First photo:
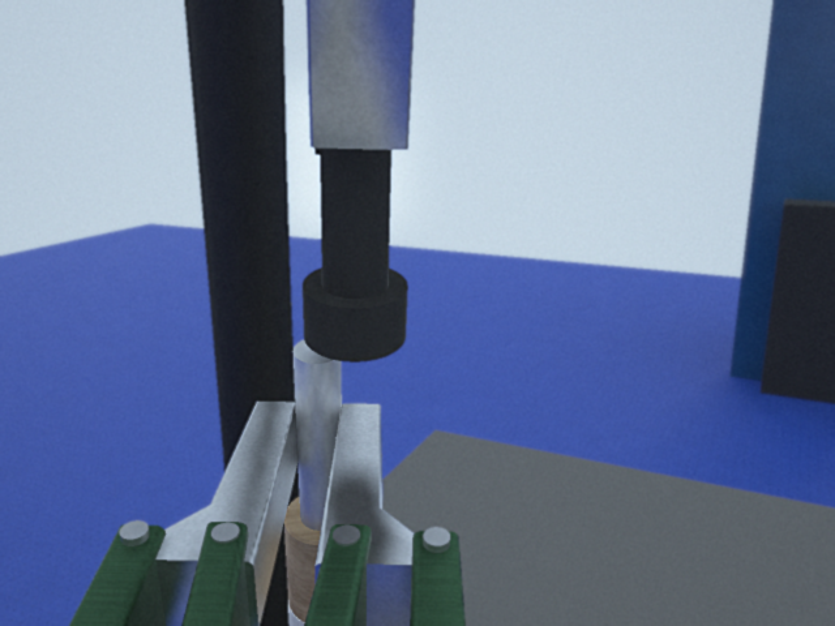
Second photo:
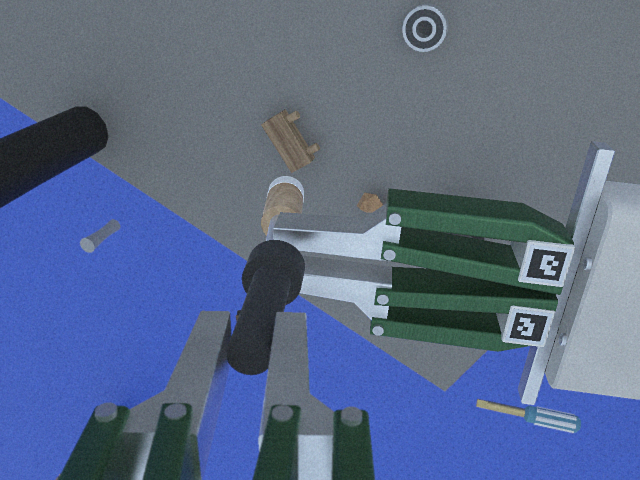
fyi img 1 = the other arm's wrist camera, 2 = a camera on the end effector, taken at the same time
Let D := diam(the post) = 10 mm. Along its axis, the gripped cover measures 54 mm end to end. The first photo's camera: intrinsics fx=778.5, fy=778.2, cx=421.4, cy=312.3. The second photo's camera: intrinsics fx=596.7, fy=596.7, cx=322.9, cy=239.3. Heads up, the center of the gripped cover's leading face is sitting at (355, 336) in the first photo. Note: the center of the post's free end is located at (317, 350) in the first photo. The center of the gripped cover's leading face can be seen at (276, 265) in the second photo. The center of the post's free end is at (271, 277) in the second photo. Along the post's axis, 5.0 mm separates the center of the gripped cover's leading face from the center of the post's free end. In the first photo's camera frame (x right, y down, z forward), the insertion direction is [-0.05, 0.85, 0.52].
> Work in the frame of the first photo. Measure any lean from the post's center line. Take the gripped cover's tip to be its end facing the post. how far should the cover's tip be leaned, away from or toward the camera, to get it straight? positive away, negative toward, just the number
+4°
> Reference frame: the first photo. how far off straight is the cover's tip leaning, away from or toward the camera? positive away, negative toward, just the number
-4°
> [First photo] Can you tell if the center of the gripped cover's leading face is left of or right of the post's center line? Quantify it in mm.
7.8 mm right
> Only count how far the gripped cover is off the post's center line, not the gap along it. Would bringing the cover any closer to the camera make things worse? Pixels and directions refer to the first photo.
Yes
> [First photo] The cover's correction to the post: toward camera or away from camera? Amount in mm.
Away from camera, 2.6 mm.
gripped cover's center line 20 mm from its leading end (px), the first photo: (355, 245)
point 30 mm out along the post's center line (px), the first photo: (314, 218)
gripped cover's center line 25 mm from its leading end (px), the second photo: (265, 302)
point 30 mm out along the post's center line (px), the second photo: (263, 322)
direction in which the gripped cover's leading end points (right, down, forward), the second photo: [0.07, -0.43, 0.90]
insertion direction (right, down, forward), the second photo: [0.01, -0.43, 0.90]
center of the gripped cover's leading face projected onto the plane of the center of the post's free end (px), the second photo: (277, 258)
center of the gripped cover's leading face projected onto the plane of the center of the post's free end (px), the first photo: (355, 356)
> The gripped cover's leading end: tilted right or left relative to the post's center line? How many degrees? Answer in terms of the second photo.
4 deg right
